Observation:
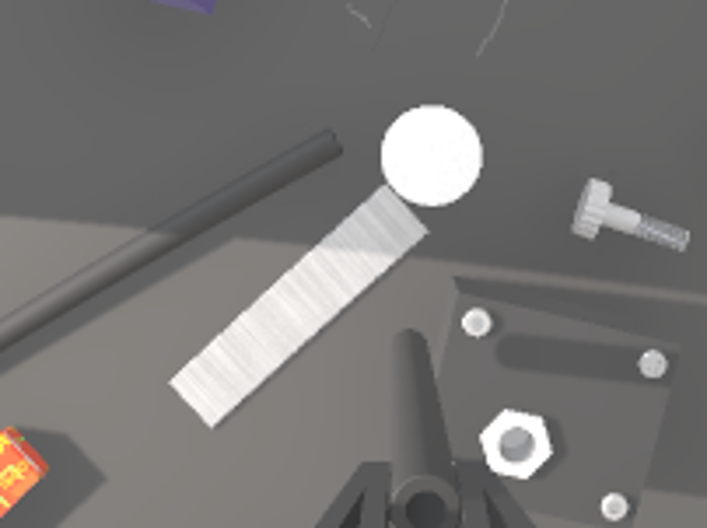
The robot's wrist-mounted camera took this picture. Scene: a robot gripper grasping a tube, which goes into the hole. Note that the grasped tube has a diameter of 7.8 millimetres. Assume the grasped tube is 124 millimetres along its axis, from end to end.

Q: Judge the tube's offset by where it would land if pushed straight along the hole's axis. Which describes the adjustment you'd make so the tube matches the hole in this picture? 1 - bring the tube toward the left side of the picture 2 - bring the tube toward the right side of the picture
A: 2
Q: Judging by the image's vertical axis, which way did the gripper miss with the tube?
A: Up
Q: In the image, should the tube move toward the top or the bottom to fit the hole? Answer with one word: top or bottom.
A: bottom
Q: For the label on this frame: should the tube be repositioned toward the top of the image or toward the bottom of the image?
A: Bottom
